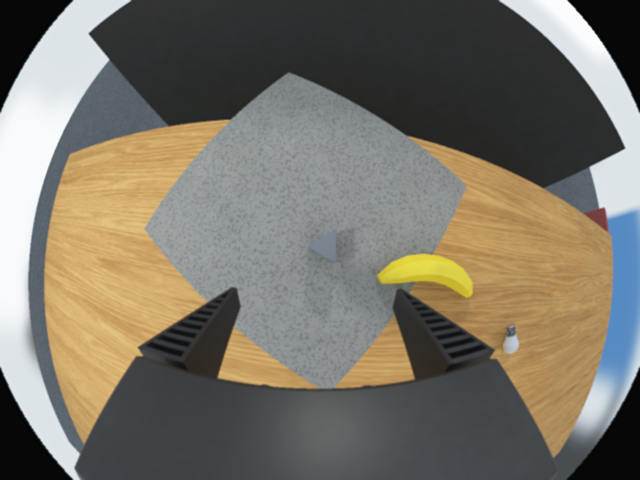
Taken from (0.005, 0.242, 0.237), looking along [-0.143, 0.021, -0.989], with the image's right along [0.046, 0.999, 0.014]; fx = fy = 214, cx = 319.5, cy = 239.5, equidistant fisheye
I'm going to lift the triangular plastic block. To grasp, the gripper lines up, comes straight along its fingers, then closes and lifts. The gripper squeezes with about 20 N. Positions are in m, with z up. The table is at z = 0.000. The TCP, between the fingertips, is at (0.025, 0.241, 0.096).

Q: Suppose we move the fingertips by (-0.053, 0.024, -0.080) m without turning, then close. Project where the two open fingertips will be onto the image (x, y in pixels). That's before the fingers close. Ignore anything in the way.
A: (286, 237) and (386, 238)

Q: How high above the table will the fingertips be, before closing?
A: 0.015 m

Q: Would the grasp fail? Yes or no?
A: No

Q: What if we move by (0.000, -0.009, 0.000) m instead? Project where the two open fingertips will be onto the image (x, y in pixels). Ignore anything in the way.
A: (226, 296) and (381, 300)

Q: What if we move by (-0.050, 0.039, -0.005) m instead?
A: (292, 223) and (432, 226)
